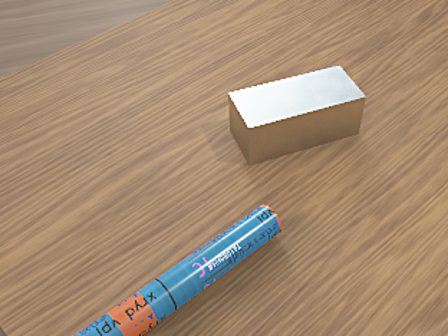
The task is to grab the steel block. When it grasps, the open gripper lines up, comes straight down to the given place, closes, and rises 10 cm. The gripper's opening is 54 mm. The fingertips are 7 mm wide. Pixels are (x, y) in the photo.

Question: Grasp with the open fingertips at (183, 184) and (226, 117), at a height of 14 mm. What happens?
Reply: A finger hits the steel block on the way in.
